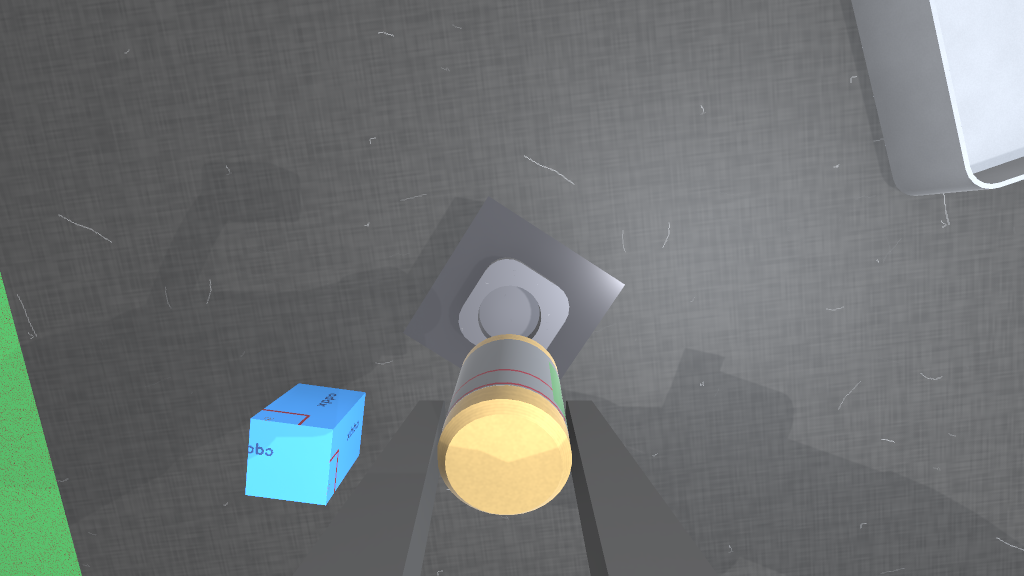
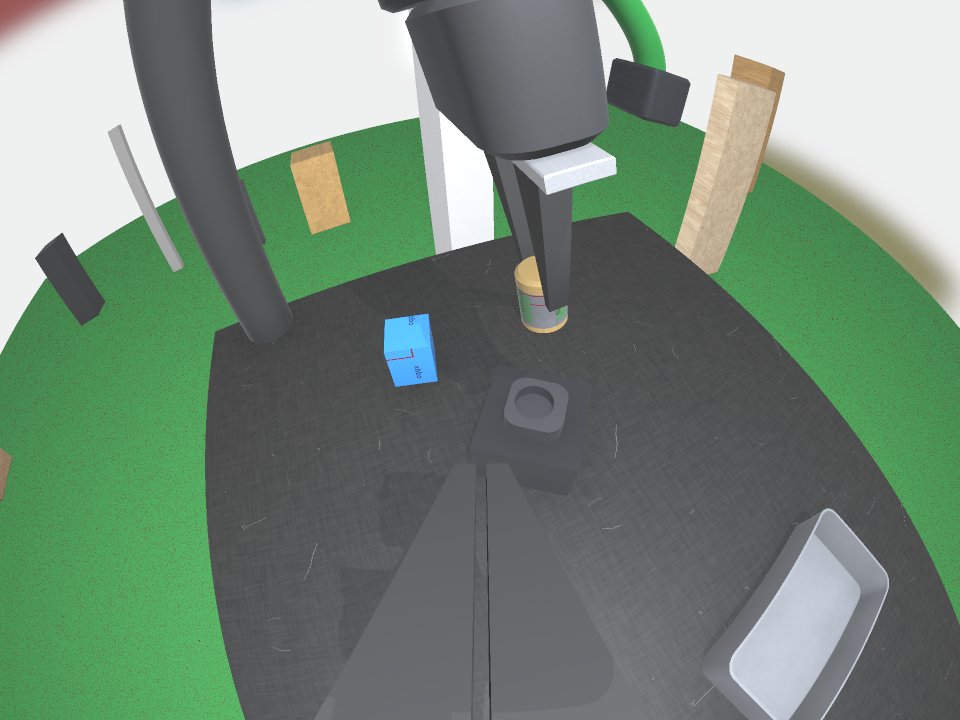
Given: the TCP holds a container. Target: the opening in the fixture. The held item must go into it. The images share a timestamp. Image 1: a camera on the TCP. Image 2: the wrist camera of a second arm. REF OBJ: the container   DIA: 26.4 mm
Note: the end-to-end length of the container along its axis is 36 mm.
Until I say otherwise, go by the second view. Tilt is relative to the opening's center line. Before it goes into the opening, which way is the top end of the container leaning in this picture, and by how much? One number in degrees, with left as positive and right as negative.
8°

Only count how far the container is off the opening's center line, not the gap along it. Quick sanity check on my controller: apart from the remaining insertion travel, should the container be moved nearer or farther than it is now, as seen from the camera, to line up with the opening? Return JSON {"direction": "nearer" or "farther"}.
{"direction": "nearer"}
